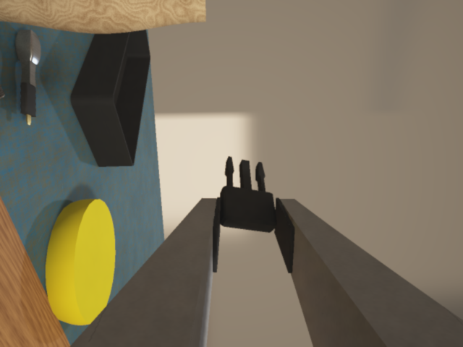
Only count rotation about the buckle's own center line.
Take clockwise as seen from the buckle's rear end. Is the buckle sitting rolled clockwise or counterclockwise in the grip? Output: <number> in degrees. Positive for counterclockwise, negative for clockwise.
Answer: -16
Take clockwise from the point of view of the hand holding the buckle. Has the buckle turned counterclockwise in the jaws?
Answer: No
